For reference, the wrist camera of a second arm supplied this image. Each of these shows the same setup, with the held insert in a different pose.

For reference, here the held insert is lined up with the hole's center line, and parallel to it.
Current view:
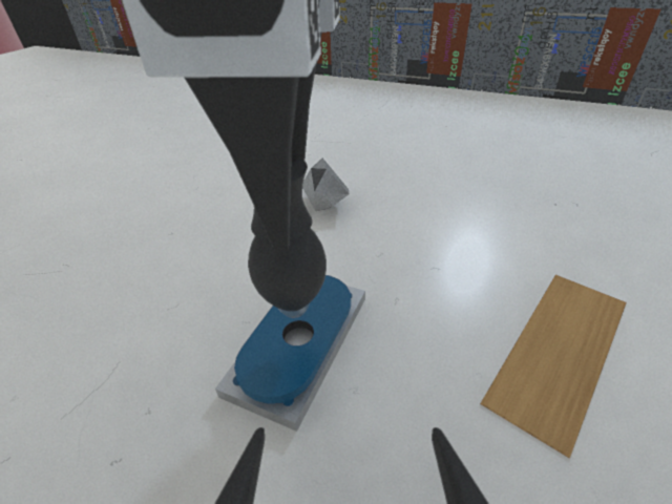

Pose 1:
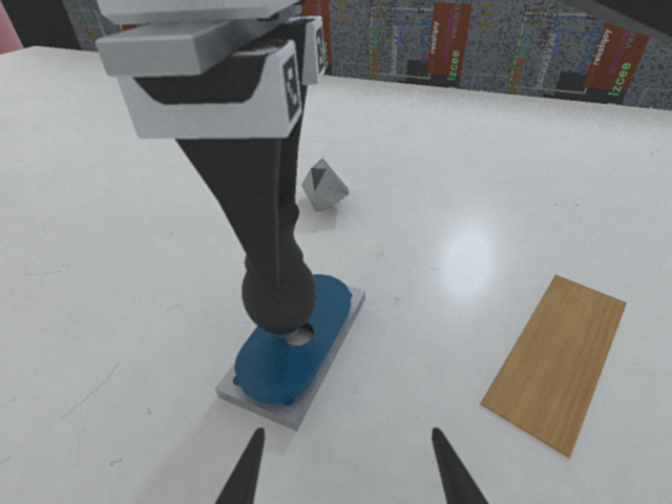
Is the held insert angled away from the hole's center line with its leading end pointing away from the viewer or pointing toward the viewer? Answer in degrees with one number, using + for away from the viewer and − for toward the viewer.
5

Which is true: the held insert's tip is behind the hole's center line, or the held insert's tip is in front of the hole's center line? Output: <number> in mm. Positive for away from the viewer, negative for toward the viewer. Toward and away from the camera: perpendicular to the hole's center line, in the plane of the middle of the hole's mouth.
1.5
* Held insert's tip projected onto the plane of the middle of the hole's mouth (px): (286, 332)
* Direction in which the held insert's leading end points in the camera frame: [0.01, 0.71, 0.70]
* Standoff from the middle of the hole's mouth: 2.5 mm

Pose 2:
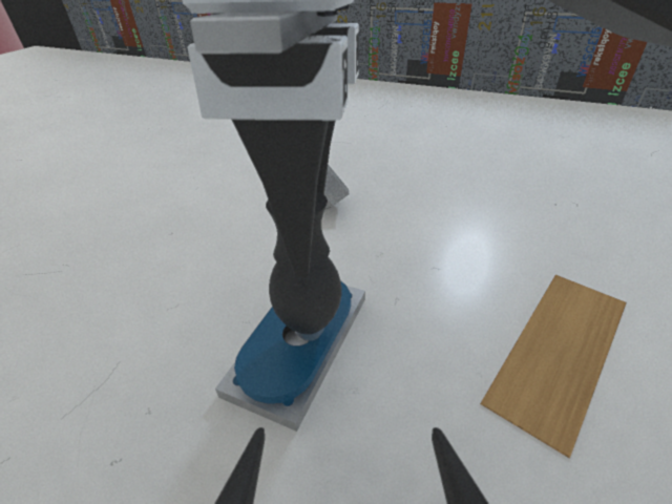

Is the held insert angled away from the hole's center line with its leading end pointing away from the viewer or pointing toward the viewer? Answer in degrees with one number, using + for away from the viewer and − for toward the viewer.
-4

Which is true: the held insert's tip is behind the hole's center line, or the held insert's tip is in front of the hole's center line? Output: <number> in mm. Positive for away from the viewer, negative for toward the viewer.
-1.4
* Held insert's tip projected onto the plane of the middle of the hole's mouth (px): (310, 333)
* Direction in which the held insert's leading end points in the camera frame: [0.03, 0.81, 0.58]
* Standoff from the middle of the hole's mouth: 0.5 mm

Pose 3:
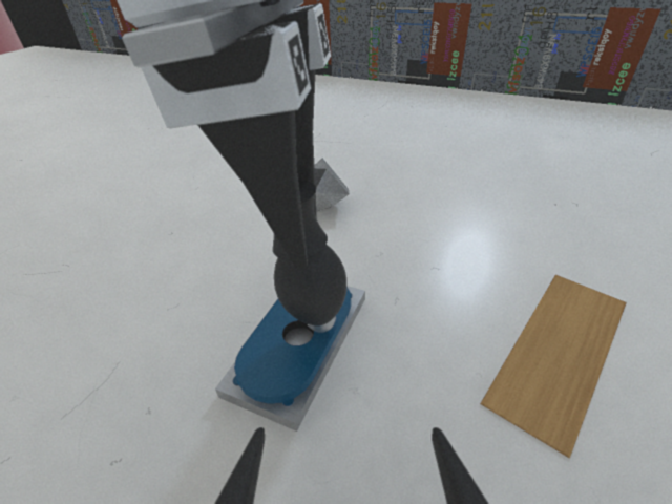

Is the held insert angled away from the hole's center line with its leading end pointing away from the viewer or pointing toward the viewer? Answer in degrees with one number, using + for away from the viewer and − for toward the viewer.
-5

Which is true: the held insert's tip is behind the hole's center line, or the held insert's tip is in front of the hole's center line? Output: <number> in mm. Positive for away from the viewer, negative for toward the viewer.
0.6
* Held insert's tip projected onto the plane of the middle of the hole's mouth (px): (323, 328)
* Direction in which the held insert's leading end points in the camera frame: [0.18, 0.80, 0.58]
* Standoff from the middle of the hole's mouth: 3.1 mm

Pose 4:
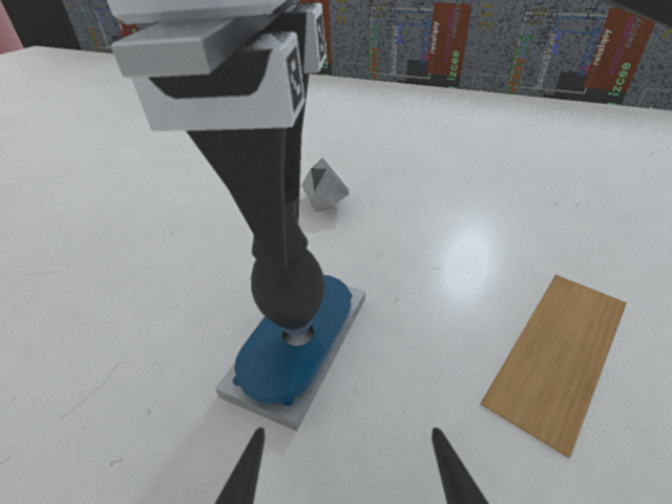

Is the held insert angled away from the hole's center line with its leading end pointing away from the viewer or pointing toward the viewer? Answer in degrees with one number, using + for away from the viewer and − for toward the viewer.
-5

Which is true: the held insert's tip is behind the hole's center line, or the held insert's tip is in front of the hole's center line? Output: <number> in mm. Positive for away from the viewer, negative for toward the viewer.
0.0
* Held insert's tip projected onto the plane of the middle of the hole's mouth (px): (298, 332)
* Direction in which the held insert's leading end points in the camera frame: [0.09, 0.81, 0.58]
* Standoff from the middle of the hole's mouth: 3.3 mm

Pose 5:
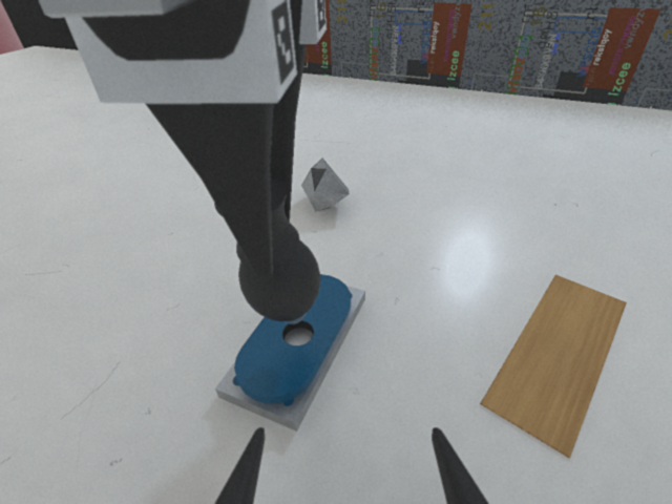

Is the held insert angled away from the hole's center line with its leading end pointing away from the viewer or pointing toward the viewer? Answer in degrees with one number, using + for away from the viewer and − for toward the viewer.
9

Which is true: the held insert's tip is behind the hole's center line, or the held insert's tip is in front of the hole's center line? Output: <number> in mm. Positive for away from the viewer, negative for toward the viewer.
-2.1
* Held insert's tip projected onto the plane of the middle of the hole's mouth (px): (297, 336)
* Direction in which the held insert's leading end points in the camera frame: [0.11, 0.65, 0.75]
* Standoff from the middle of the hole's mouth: 15.8 mm

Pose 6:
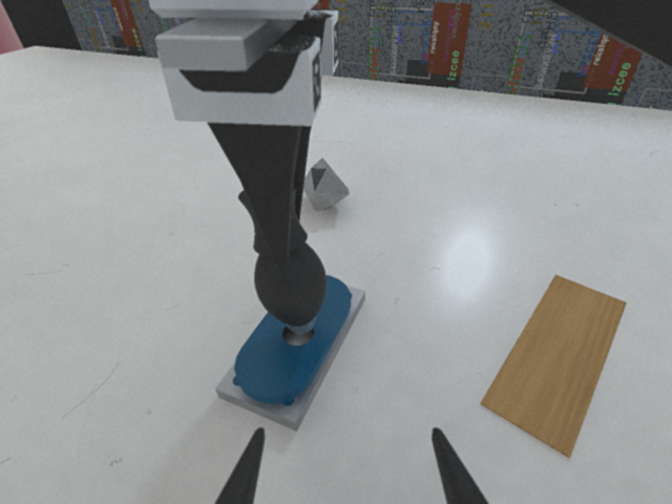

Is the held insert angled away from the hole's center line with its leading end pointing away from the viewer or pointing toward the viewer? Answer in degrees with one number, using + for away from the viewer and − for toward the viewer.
-10

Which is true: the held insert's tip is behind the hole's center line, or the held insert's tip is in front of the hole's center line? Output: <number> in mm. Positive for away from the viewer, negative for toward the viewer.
1.3
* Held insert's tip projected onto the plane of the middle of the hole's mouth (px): (303, 329)
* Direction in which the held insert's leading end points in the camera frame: [0.15, 0.85, 0.51]
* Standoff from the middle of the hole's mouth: 2.3 mm

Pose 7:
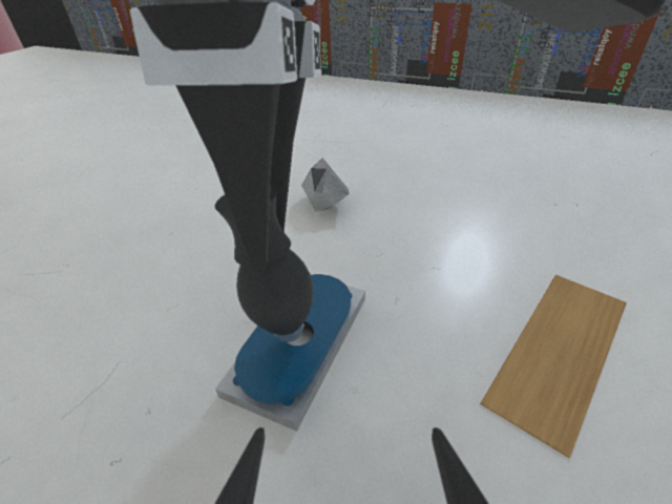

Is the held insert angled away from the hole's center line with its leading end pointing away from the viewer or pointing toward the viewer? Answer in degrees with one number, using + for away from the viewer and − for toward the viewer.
-7

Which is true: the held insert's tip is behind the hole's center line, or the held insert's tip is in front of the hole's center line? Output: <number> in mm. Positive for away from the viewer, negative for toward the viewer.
-3.8
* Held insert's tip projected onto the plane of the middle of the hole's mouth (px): (291, 340)
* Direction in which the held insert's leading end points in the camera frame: [0.17, 0.82, 0.55]
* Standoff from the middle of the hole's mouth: 5.1 mm
